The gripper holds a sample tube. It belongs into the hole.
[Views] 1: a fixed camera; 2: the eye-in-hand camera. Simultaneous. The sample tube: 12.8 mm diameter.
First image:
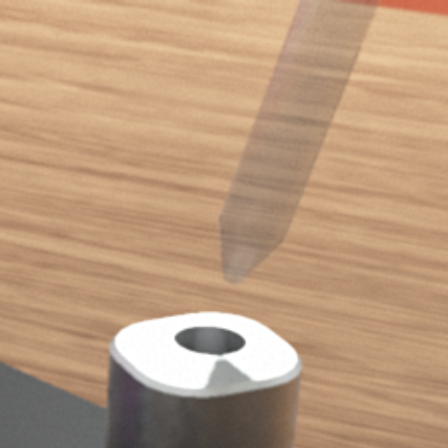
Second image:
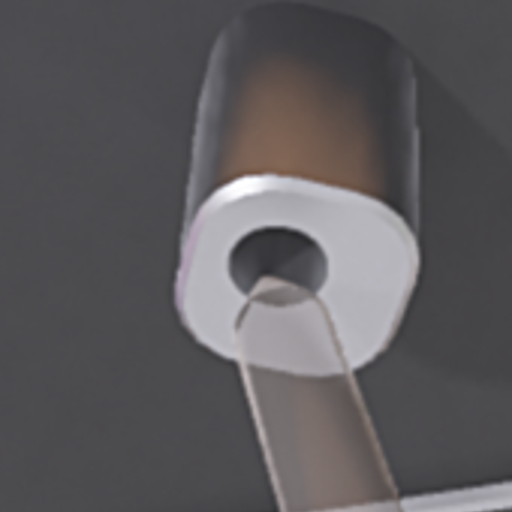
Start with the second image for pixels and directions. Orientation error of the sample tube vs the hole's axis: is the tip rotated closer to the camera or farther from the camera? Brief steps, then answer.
Tip at x=268, y=287
30 mm back along its center line: x=308, y=409
If it were straight, that would be at x=257, y=444
The difference has a component of 32.7 px closer to the camera
At about 6.11 px/mm, that's 32.7 / 6.11 = 5.4 mm
Its rear end leans asin(5.4 / 30) = 10° that way, so its tip points farther from the camera
So: farther

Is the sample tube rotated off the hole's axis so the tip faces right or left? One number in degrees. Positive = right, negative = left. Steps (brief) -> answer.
Tip at x=268, y=287
30 mm back along its center line: x=308, y=409
If it were straight, that would be at x=257, y=444
The difference has a component of 47.9 px right
At about 8.37 px/mm, that's 47.9 / 8.37 = 5.7 mm
Its rear end leans asin(5.7 / 30) = 11° that way, so its tip points left
So: -11

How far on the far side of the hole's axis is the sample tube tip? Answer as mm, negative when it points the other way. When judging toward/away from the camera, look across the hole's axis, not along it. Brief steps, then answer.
The second image: tip at x=268, y=287, hole at x=278, y=266
The first image: tip at x=231, y=280, hole at x=210, y=340
Let g be the gap along the axis, d the offset away from the second image's camera, and s the offset to the right in the second image
s ≈ -1.1 mm
In the second image it looks 2.7 mm out along the axis: 0.62 g + 0.79 d = 2.7
In the first image it looks 11.5 mm out along the axis: 0.91 g - 0.28 d - 0.31 s = 11.5
Solving: g = 10.7 mm, d = -5.0 mm
So: -5.0

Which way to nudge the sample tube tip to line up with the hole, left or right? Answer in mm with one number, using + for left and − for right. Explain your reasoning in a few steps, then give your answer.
Tip at x=268, y=287, hole at x=278, y=266
Gap along the axis ≈ 10.8 mm
Pushed straight in, it lands at x=272, y=236
Its miss has a component of 7.9 px left
Scale that way ≈ 7.33 px/mm
Offset = 7.9 / 7.33 = 1.1 mm
So: -1.1

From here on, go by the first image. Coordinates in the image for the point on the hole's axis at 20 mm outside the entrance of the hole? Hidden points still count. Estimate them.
x=218, y=241

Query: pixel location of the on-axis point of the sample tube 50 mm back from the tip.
x=327, y=32

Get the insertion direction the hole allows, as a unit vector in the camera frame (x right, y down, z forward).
[-0.03, 0.89, 0.46]

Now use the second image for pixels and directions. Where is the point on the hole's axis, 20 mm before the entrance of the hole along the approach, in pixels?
x=271, y=362

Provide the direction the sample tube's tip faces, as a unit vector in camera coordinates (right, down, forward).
[-0.21, -0.61, 0.77]

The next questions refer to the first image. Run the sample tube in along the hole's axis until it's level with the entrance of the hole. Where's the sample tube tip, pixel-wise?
x=226, y=332

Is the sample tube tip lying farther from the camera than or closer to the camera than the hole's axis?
farther
